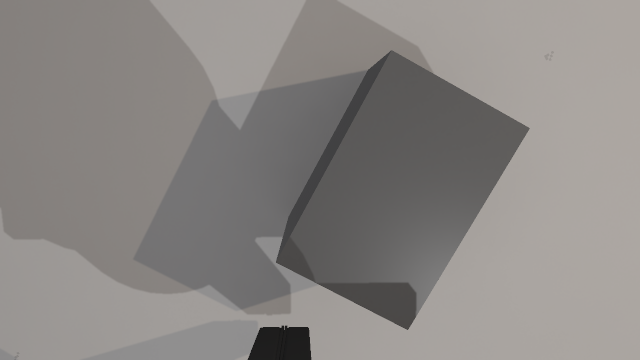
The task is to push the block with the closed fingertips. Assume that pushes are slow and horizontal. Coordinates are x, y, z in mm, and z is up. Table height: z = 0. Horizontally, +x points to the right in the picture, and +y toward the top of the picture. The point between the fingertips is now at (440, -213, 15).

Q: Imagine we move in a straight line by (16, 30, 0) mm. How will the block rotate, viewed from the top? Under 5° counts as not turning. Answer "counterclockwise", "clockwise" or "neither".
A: neither
